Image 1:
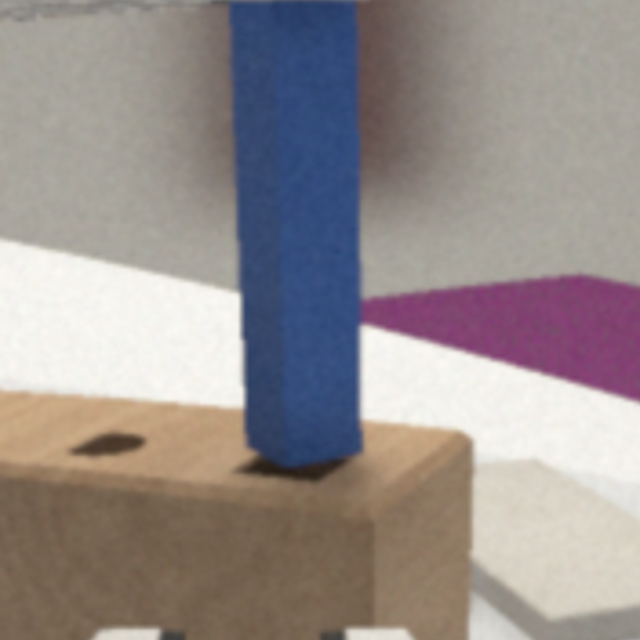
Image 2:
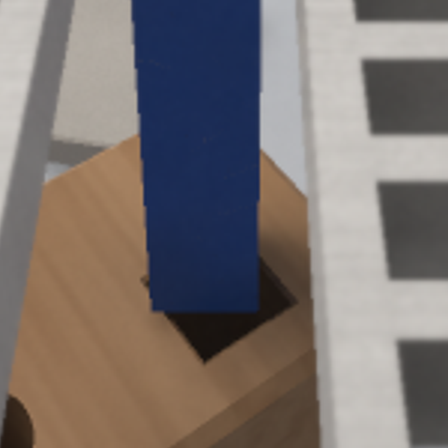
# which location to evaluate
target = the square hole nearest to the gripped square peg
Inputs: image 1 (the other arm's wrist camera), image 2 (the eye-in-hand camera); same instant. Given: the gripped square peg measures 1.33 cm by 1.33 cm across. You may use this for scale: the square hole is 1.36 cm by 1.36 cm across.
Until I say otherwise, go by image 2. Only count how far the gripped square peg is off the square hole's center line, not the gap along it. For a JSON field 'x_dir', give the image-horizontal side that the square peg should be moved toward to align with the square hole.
right
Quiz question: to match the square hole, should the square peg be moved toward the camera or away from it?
Toward it
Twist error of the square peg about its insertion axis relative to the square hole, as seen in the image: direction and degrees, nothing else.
clockwise 35.7°
